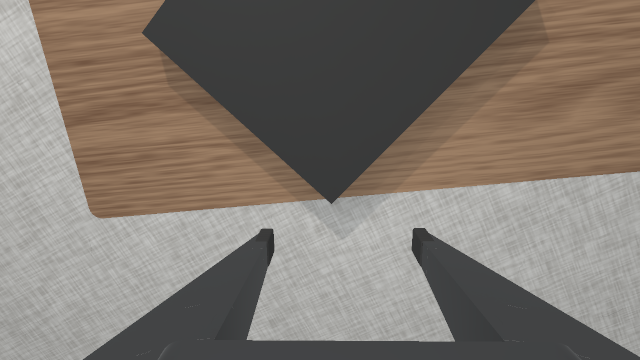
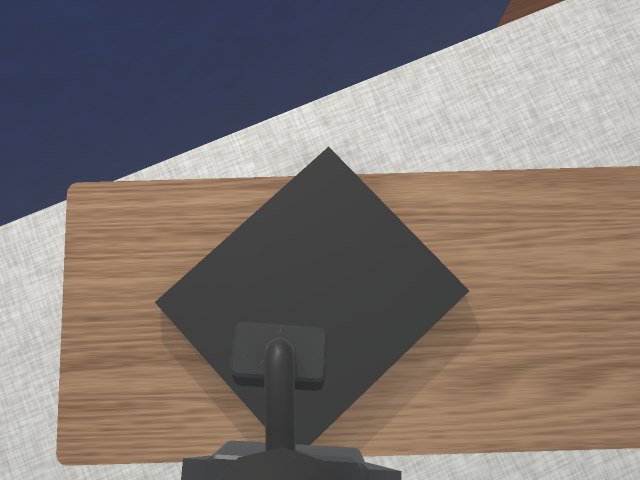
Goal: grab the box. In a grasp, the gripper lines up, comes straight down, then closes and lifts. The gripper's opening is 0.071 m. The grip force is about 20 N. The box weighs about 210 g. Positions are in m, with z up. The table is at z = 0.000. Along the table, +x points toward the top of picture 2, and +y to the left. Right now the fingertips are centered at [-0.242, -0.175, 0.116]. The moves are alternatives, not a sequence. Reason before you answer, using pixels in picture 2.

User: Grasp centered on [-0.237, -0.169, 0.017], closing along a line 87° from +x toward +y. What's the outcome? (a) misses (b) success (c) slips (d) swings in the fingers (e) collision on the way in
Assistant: Open fingertips: [254, 435] and [334, 440]
Their height above the table: 0.017 m
Way in: clear.
The fingers overlap it by 0.003 m from their tips.
They meet a corner or a slope.
That's too steep for friction to hold.
Answer: c

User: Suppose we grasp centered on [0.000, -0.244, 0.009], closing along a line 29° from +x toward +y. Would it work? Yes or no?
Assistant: Open fingertips: [356, 150] and [393, 212]
Their height above the table: 0.009 m
Way in: a finger hits the box at [396, 216].
Answer: No
